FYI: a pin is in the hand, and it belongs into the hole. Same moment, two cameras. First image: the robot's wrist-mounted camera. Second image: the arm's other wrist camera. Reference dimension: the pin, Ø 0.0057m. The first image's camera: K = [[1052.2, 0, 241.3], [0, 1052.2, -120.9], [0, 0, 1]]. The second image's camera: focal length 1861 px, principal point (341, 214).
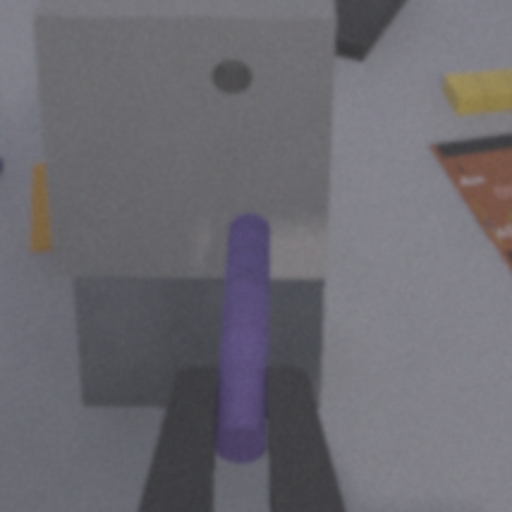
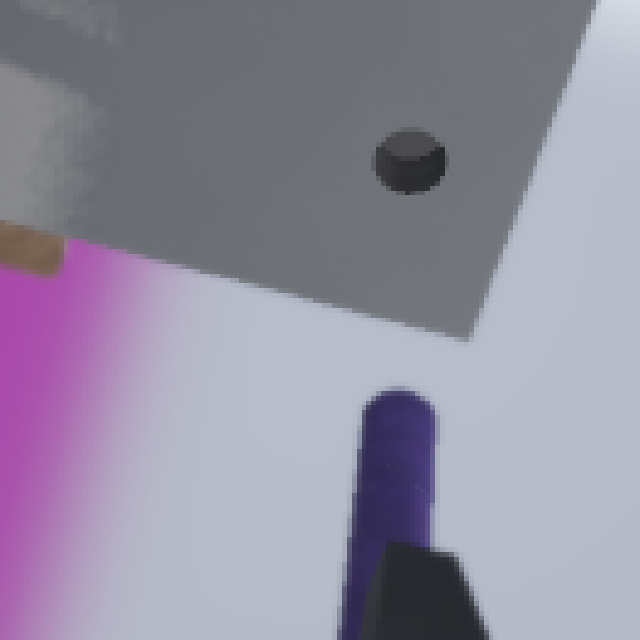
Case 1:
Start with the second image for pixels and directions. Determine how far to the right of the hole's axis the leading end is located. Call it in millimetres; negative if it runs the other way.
-1.1
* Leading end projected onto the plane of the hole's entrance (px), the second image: (398, 192)
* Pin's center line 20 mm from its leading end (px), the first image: (244, 352)
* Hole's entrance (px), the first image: (232, 76)
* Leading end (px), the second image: (399, 421)
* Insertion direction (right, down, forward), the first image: [0.02, -0.36, 0.93]
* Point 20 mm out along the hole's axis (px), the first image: (228, 149)
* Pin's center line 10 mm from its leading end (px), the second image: (393, 497)
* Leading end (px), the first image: (249, 229)

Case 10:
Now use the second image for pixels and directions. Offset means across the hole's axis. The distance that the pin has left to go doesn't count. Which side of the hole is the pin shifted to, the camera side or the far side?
The far side, 3.1 mm.

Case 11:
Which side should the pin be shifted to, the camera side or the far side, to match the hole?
The camera side, 3.1 mm.
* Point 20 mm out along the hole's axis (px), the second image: (412, 268)
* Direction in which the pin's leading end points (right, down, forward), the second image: [0.07, -0.43, 0.90]
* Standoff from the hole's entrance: 37.7 mm
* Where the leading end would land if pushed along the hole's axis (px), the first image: (252, 77)
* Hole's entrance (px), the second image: (410, 161)
